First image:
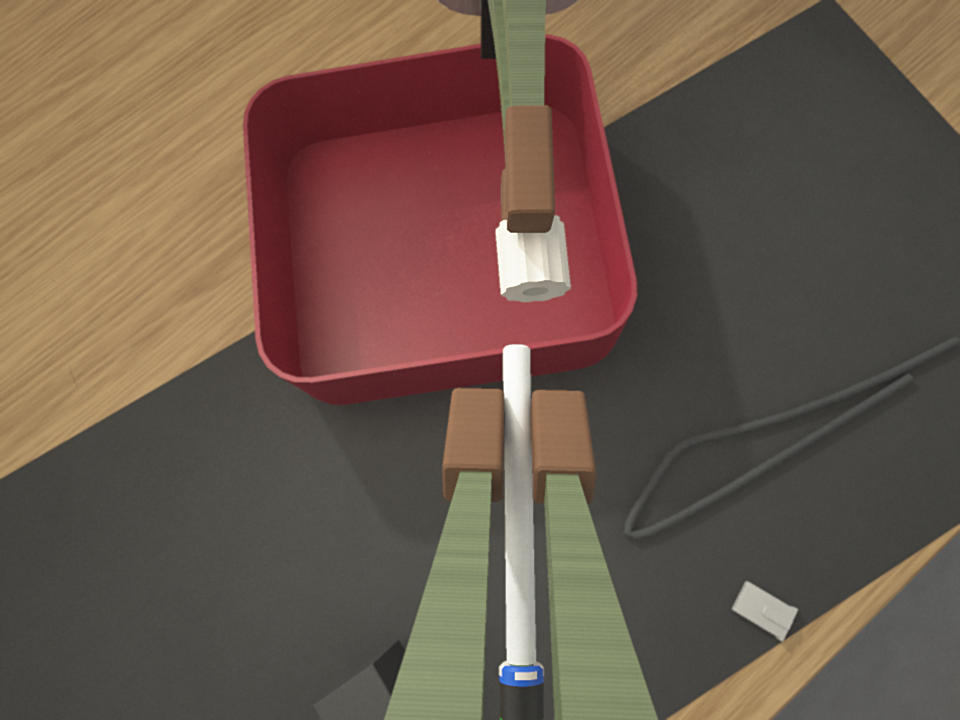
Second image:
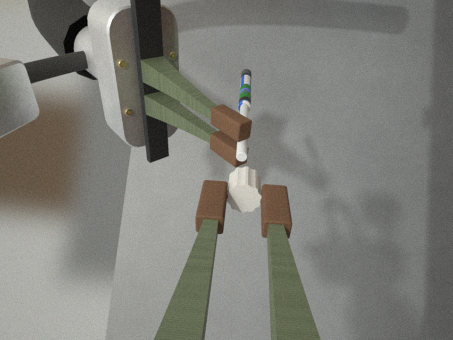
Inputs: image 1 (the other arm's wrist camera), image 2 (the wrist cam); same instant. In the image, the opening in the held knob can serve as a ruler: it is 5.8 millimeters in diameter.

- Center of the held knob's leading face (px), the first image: [535, 291]
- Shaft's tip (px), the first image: [516, 347]
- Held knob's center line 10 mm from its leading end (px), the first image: [531, 248]
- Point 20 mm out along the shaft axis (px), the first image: [515, 257]
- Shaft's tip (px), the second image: [241, 157]
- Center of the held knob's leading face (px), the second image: [244, 180]
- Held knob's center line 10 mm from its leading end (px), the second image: [244, 192]
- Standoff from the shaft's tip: 13 mm
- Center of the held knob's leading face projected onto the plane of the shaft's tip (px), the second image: [245, 165]
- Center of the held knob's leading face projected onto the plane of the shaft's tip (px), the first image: [537, 349]
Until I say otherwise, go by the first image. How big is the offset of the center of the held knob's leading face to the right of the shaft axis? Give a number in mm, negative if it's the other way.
4
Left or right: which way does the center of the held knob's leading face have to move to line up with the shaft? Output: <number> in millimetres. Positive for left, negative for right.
4
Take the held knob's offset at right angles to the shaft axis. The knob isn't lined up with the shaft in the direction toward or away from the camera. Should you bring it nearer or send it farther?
Nearer
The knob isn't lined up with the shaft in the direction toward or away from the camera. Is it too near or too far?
Too far
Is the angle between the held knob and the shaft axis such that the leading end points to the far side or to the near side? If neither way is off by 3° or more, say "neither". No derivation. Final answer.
neither
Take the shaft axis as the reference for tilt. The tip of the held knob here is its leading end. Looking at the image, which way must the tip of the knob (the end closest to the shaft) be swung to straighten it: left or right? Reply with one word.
left
